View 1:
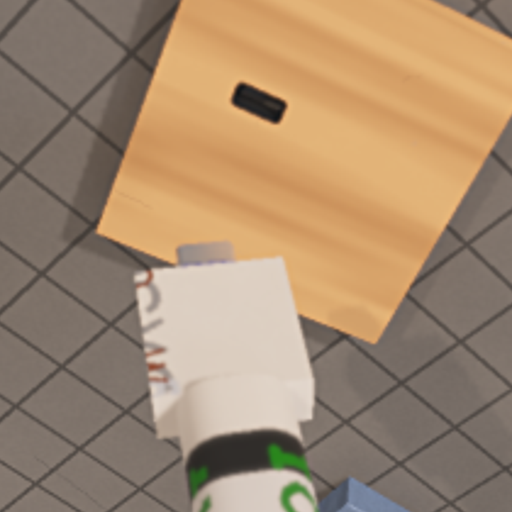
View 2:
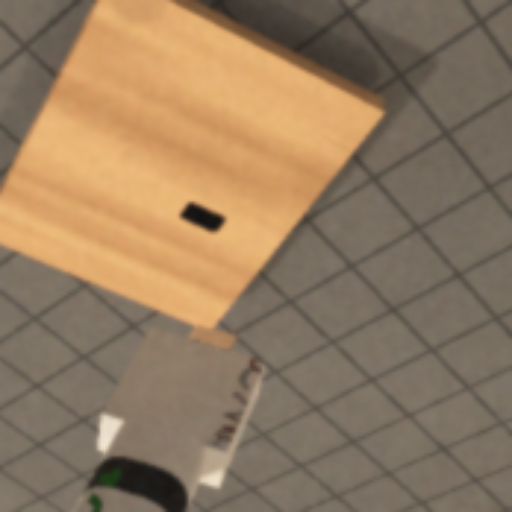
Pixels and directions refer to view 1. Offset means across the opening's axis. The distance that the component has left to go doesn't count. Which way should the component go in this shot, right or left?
It should go right.
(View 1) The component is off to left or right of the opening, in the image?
Left
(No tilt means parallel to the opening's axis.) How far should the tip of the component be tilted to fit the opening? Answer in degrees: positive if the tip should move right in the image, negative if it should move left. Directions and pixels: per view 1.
+17°
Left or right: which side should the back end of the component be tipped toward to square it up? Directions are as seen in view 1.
Left
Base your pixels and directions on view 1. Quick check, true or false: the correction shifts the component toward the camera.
True
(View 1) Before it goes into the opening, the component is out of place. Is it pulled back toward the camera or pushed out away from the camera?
Pushed out
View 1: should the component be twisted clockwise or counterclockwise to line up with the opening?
clockwise
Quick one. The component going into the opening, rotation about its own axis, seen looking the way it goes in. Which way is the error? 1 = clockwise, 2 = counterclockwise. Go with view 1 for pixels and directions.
2
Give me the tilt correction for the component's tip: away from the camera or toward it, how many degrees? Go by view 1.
Away from the camera, 2°
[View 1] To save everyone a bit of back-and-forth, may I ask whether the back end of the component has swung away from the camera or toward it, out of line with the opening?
Away
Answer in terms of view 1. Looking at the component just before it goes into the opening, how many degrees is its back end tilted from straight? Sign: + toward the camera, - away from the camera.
-2°
